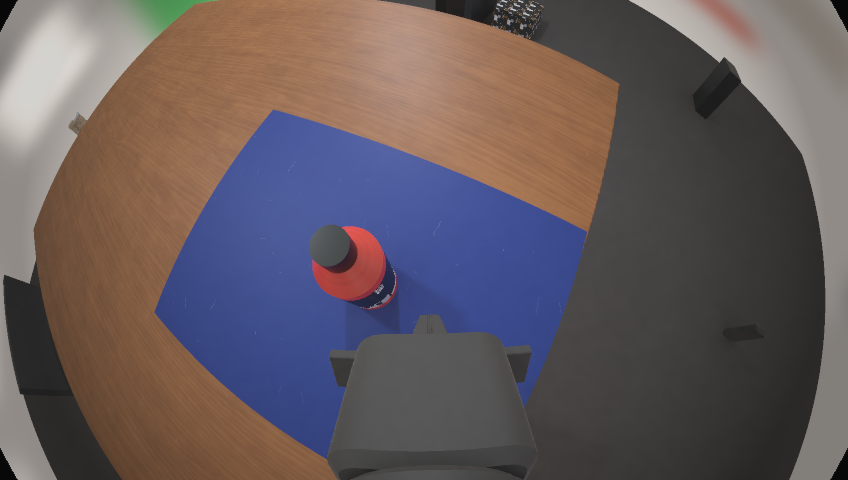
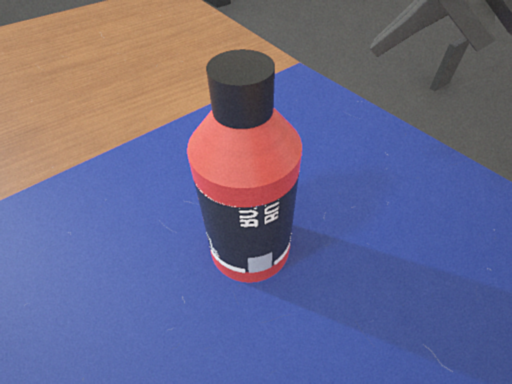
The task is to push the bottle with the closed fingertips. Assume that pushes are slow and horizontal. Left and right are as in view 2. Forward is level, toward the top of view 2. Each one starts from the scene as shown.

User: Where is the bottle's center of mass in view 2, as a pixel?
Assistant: (247, 195)

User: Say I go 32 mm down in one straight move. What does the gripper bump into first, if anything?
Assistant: Nothing

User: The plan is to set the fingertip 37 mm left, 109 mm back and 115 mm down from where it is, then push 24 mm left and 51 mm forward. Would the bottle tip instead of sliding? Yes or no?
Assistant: No

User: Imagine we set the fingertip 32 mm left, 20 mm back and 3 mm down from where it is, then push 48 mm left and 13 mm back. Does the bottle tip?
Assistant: Yes

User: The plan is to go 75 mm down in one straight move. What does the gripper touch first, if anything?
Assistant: Nothing

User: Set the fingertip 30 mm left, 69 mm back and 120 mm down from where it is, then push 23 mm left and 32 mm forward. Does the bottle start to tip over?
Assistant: No.

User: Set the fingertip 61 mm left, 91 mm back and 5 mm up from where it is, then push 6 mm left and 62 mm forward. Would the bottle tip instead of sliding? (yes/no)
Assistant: yes

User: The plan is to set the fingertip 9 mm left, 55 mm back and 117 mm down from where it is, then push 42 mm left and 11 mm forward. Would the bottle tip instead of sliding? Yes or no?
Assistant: No
